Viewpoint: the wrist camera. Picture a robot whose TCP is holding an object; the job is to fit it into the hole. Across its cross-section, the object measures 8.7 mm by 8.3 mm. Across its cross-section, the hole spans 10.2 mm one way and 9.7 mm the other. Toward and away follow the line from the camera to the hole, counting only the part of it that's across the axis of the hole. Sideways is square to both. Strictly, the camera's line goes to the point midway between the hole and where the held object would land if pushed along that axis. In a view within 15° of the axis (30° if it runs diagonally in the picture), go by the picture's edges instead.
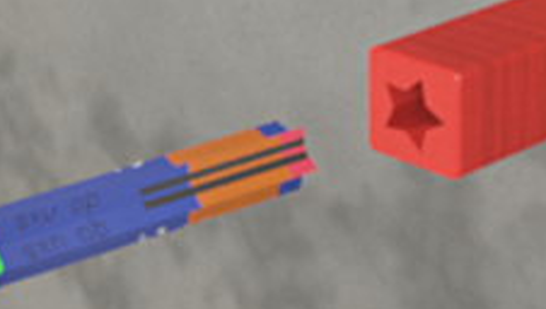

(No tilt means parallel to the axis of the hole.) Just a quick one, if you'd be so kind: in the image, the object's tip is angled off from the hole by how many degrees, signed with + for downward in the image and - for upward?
+3°
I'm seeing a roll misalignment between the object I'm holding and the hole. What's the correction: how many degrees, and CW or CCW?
8° CCW
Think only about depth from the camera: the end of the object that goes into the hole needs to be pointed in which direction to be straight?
Away from the camera
